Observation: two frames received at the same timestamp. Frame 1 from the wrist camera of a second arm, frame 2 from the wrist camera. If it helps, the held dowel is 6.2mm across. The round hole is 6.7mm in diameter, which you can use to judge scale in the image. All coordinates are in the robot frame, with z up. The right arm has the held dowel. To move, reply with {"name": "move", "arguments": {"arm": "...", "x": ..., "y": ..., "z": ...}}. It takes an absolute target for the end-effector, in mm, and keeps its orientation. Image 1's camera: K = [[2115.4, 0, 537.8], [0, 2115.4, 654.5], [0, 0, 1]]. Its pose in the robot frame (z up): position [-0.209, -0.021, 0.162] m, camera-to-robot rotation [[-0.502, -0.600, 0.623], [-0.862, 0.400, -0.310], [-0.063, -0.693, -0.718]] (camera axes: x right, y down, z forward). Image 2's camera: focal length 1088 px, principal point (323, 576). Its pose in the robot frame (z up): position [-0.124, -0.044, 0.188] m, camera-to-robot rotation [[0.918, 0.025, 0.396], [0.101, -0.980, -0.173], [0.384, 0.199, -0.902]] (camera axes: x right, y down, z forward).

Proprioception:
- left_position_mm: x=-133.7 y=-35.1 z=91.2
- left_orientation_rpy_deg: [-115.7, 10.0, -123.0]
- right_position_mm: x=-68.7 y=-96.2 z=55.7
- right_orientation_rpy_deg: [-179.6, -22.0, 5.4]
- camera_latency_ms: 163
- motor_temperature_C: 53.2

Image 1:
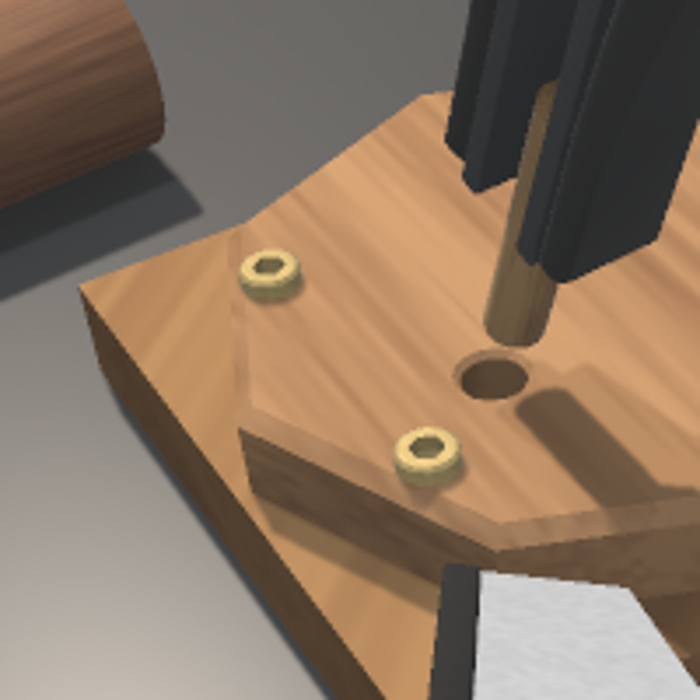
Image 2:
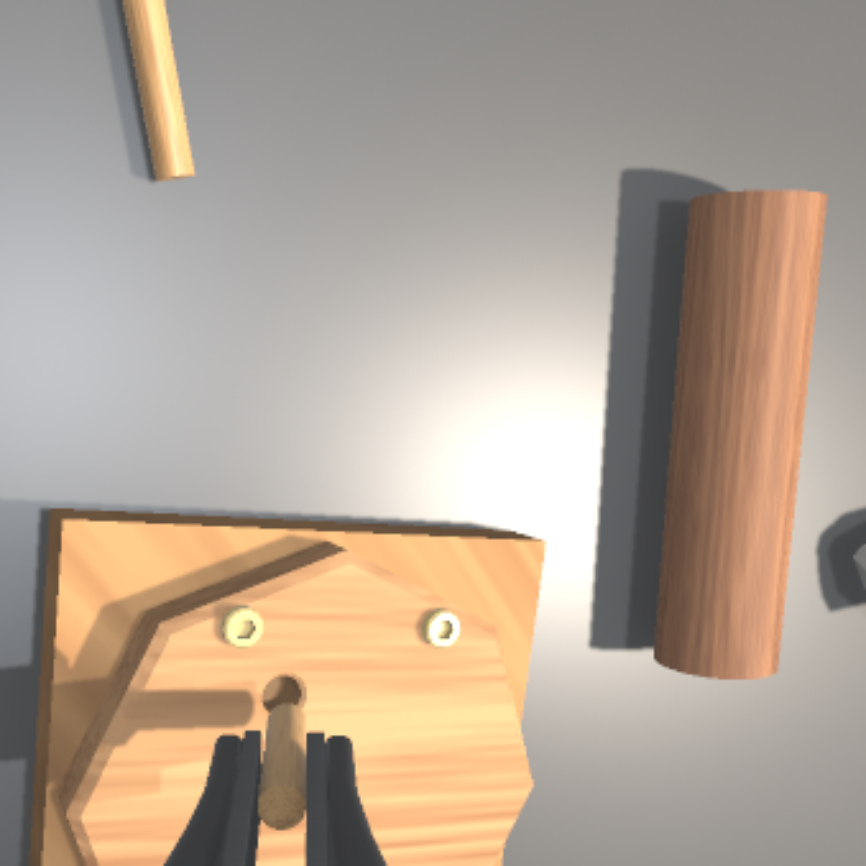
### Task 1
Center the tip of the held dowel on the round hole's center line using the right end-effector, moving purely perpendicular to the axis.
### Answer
{"name": "move", "arguments": {"arm": "right", "x": -67.1, "y": -94.2, "z": 55.7}}
